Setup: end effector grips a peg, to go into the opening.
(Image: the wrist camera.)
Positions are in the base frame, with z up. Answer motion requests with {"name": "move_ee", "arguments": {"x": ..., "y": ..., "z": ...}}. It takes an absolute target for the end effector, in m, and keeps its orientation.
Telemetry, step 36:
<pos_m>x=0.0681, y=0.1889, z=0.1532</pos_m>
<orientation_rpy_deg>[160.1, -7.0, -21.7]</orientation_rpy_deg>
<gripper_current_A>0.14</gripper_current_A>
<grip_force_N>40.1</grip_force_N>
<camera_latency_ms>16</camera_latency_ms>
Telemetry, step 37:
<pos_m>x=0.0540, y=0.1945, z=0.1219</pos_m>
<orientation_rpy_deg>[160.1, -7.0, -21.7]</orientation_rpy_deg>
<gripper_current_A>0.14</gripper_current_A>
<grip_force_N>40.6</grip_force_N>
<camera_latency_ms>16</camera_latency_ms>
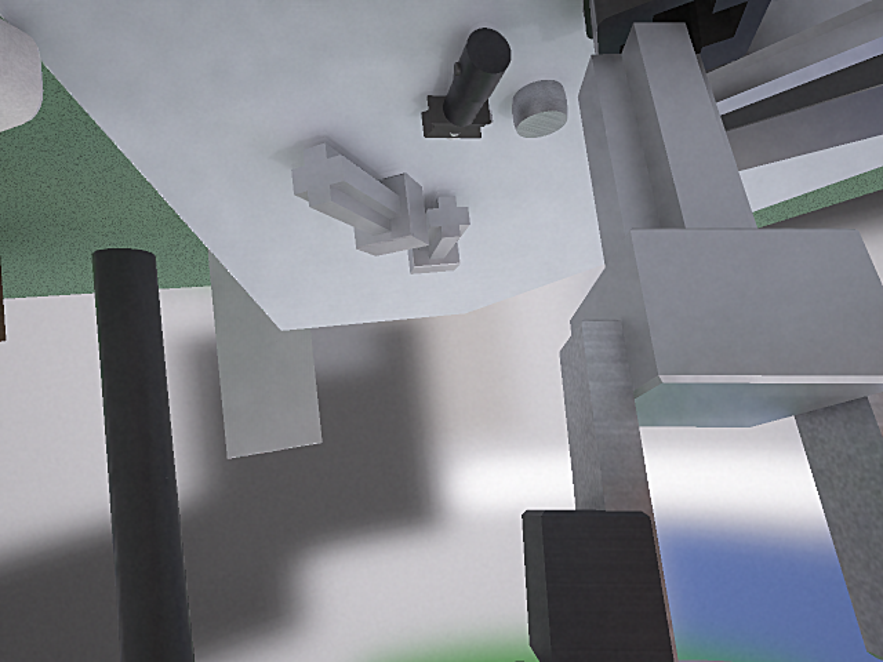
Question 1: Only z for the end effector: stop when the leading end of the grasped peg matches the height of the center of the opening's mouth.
{"name": "move_ee", "arguments": {"x": 0.0540, "y": 0.1945, "z": 0.1114}}
